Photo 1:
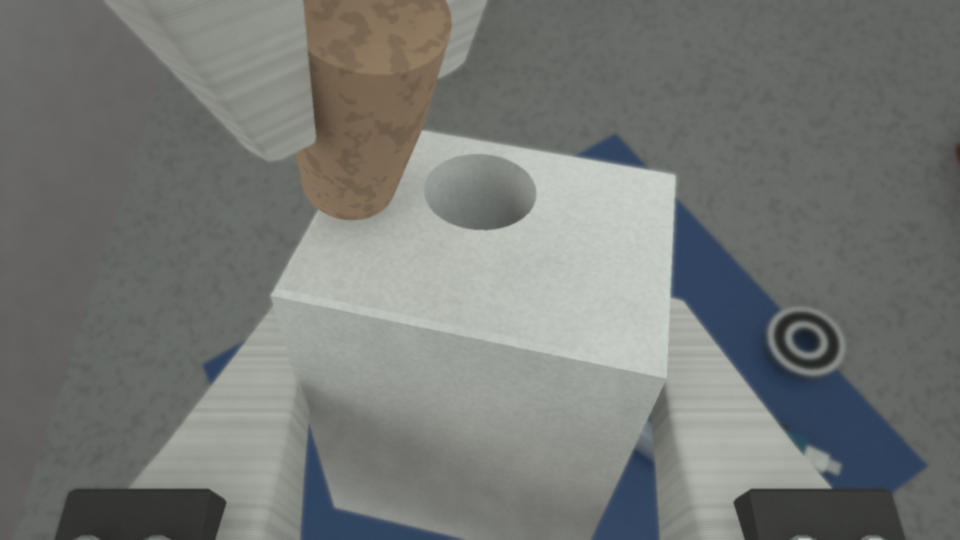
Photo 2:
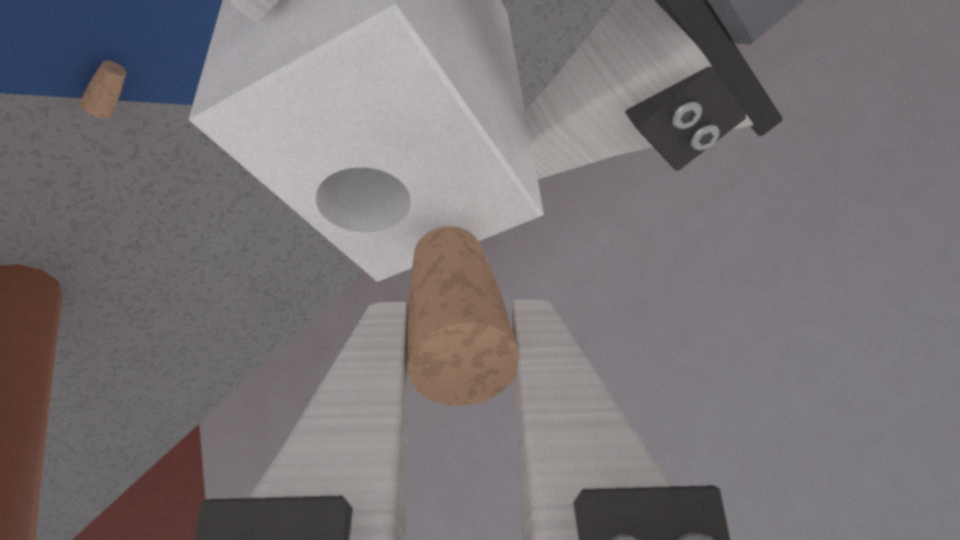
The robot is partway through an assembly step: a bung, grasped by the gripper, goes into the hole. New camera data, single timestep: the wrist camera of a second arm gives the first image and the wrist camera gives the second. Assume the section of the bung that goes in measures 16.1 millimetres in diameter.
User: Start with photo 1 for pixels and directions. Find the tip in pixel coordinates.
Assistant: (349, 180)
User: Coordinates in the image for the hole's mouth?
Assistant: (480, 190)
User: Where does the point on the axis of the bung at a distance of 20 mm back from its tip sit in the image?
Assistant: (360, 79)
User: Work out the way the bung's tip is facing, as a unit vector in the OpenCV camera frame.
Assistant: [-0.23, 0.46, 0.86]
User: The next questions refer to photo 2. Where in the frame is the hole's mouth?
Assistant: (363, 201)
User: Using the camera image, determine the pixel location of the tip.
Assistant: (447, 255)
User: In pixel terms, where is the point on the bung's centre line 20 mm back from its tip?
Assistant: (458, 323)
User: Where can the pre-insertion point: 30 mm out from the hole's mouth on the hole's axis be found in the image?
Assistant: (357, 348)
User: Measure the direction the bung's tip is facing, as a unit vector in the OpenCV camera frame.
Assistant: [-0.12, -0.58, 0.81]
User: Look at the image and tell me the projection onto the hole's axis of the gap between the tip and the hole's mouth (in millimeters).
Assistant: 4
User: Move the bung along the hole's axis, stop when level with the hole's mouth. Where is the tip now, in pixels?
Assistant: (446, 240)
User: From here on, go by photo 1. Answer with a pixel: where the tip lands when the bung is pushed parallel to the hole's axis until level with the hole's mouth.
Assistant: (352, 200)
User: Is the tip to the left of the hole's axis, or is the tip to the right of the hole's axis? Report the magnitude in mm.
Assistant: 18 mm left
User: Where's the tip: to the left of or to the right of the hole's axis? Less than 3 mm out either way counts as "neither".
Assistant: Left
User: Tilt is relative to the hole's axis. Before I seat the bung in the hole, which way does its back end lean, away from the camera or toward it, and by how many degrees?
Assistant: Toward the camera, by 14 degrees.
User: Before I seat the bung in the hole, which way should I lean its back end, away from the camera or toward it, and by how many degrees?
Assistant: Away from the camera, by 14 degrees.
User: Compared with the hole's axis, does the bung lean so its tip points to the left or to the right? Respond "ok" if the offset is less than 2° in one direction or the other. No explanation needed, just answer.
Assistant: Left
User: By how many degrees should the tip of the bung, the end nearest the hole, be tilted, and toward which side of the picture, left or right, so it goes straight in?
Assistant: 10° to the right
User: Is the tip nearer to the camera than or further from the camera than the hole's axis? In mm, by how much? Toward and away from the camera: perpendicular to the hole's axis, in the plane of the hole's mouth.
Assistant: 1 mm nearer
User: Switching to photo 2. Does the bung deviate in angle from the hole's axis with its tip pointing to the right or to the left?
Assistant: Left
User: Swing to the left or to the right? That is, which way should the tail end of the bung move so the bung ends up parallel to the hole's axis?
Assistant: Left
